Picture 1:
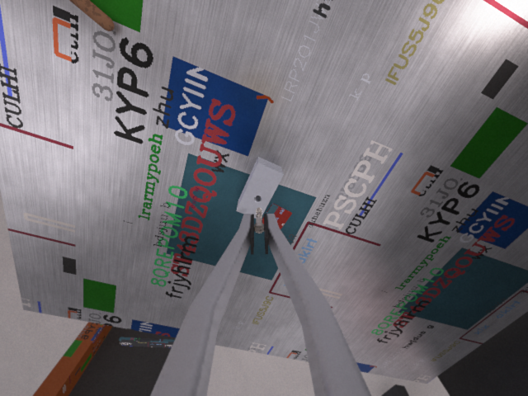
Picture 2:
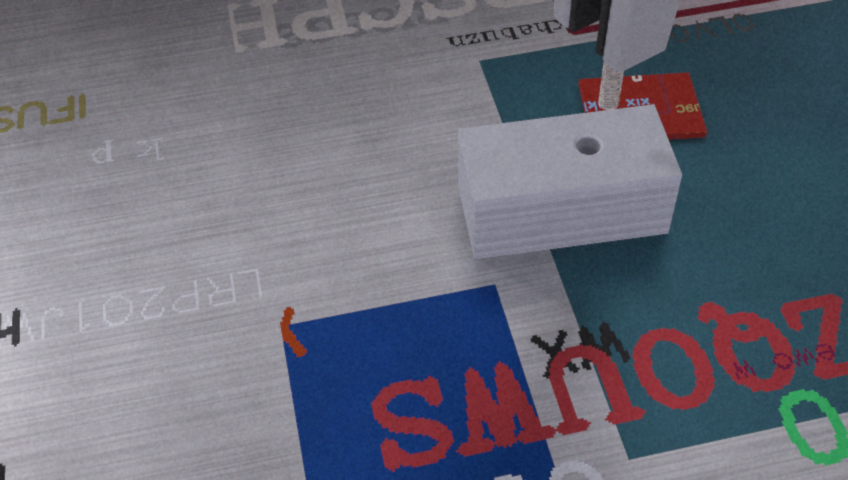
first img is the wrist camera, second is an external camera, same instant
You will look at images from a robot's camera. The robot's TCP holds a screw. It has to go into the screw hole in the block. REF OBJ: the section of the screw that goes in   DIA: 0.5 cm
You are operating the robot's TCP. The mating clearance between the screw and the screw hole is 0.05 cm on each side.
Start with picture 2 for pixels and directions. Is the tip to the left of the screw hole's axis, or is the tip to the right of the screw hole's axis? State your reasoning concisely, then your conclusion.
Tip at (608, 103), screw hole at (588, 144)
Gap along the axis ≈ 10.2 mm
Pushed straight in, it lands at (604, 133)
Its miss has a component of 13.9 px to the right
Scale that way ≈ 4.07 px/mm
Offset = 13.9 / 4.07 = 3.4 mm
Final answer: right

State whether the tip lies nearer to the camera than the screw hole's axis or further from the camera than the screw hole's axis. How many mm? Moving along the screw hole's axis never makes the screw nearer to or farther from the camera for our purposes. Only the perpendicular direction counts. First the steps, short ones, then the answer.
Picture 2: tip at (608, 103), screw hole at (588, 144)
Picture 1: tip at (259, 209), screw hole at (258, 199)
Let g be the gap along the axis, d the offset away from picture 2's camera, and s the offset to the right in picture 2
s ≈ 3.4 mm
In picture 2 it looks 10.3 mm out along the axis: 0.7 g + 0.72 d - 0.01 s = 10.3
In picture 1 it looks 0.9 mm across the axis (right is positive): 0.72 d - 0.69 s = 0.9
Solving: g = 10.1 mm, d = 4.5 mm
Final answer: 4.5 mm further
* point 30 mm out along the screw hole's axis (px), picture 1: (258, 216)
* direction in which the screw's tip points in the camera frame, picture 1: [-0.03, -0.44, 0.90]
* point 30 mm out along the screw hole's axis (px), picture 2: (600, 51)
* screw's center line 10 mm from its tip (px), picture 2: (612, 72)
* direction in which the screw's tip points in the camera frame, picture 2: [0.03, 0.62, 0.78]
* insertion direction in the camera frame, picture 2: [0.03, 0.62, 0.78]
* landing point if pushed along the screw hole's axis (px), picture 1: (258, 204)
